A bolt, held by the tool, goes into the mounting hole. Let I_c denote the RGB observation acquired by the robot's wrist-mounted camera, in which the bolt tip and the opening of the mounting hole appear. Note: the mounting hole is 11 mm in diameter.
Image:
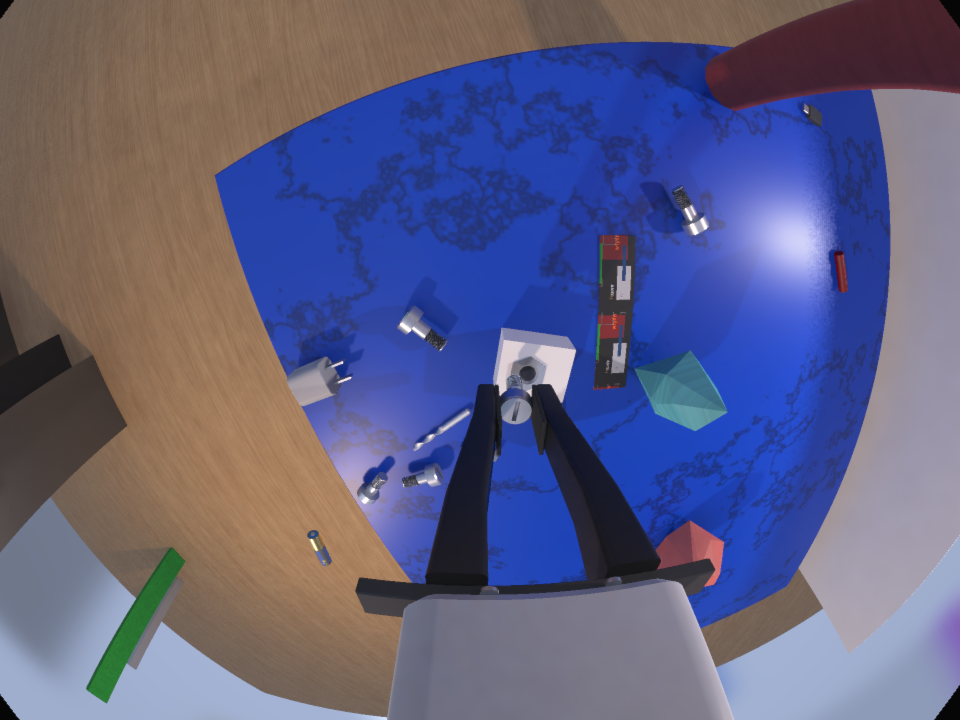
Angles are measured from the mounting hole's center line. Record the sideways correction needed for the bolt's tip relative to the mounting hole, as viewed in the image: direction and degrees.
Left, 4°

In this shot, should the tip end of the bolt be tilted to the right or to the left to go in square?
It should be tilted to the left.

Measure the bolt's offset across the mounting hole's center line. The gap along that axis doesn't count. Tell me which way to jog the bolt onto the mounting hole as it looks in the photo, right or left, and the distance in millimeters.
Right, 9.4 millimeters

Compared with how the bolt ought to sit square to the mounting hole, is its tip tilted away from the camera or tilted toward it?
Toward it

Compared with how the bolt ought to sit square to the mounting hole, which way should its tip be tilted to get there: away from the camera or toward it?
Away from the camera

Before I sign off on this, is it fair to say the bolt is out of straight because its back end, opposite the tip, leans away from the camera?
Yes

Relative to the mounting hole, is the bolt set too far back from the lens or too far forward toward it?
Too far forward toward the lens, 2.5 mm.
